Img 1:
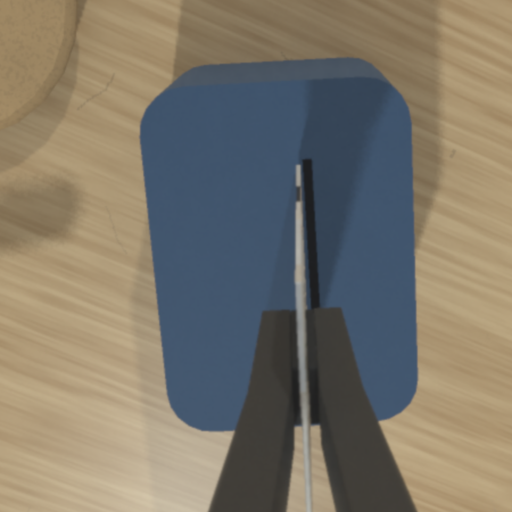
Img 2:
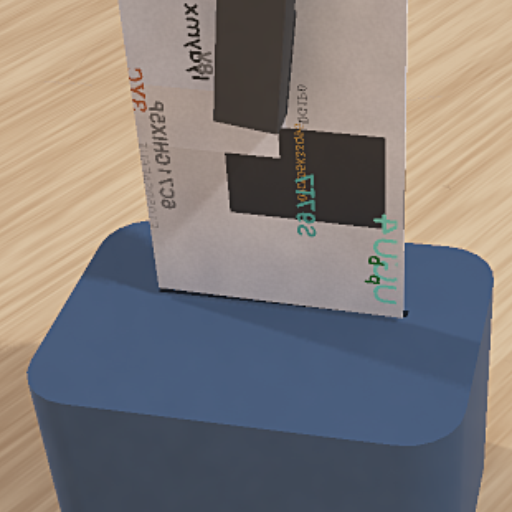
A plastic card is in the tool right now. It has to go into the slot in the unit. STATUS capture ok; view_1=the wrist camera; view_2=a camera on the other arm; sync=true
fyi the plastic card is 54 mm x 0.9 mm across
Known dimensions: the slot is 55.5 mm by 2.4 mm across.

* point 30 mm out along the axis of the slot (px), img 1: (316, 307)
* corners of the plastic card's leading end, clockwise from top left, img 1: (296, 170), (300, 170), (308, 364), (305, 364)
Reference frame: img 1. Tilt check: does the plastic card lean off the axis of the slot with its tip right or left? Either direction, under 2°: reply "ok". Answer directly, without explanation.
ok
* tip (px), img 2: (278, 301)
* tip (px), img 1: (303, 270)
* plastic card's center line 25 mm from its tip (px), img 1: (303, 306)
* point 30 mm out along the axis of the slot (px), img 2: (271, 182)
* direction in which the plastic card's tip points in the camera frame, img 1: [-0.03, -0.29, 0.96]
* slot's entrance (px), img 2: (281, 301)
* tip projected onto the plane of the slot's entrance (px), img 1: (302, 268)
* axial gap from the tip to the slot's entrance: 1.8 mm
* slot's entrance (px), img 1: (313, 267)
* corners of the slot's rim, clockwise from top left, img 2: (161, 285), (408, 310), (406, 317), (158, 291)
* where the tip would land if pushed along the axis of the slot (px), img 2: (279, 308)
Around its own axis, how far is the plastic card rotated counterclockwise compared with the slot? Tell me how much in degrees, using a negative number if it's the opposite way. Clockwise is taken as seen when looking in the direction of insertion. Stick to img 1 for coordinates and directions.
-1
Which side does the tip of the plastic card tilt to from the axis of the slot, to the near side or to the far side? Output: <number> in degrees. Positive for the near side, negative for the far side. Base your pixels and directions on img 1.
+1
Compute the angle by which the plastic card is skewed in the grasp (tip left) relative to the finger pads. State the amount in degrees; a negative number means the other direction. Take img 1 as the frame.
-1
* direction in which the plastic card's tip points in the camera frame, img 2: [0.04, 0.74, 0.67]
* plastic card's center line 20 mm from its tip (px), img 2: (273, 224)
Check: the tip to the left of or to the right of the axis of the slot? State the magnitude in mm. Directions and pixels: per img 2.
left, 0.6 mm
